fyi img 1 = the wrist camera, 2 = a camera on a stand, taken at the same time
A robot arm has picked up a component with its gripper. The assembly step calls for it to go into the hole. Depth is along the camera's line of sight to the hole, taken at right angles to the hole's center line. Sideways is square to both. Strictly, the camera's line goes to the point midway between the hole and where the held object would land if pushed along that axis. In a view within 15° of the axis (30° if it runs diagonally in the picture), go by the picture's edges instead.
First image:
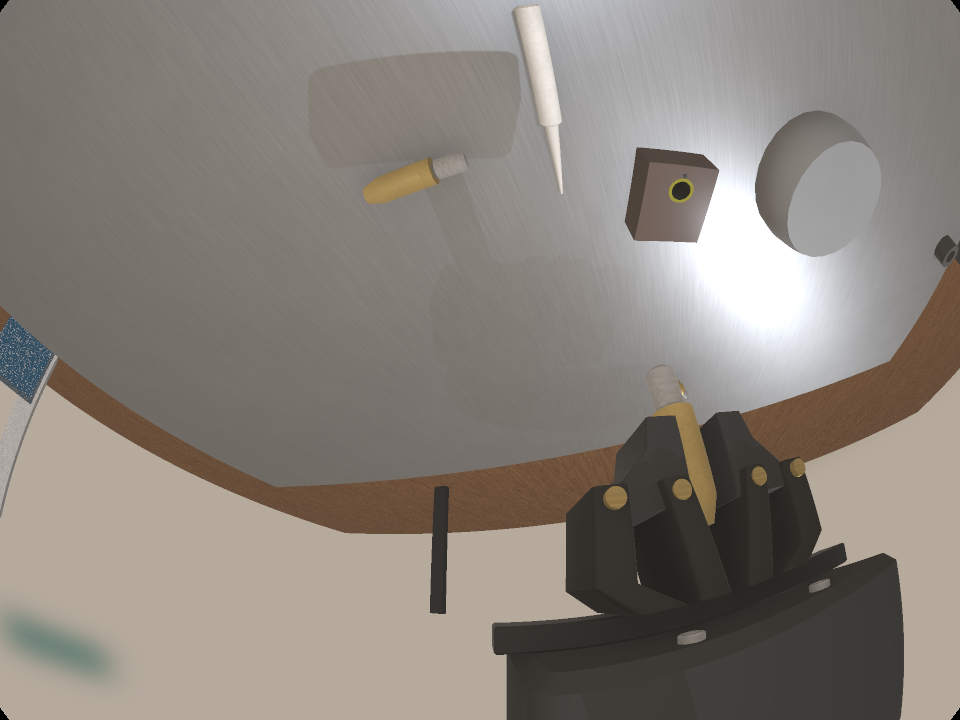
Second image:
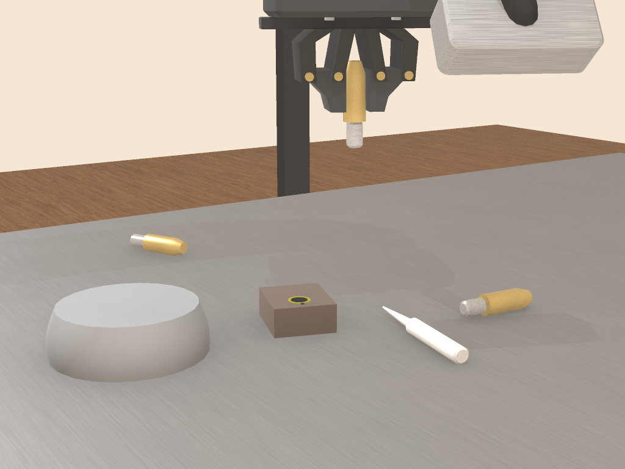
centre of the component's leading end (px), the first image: (658, 370)
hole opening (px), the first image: (681, 190)
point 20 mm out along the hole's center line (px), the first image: (701, 216)
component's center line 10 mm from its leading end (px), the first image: (667, 400)
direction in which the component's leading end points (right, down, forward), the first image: [-0.02, -0.81, 0.59]
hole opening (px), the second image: (299, 299)
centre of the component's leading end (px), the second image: (354, 147)
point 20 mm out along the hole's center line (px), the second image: (299, 263)
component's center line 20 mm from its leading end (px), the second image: (354, 109)
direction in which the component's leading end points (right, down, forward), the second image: [0.02, 0.97, 0.24]
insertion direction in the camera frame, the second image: [0.00, 0.97, 0.24]
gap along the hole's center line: 78 mm
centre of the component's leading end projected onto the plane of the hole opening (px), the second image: (353, 286)
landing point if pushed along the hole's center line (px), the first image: (600, 218)
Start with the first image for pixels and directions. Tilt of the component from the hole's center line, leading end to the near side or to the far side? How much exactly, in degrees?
1 degree to the near side
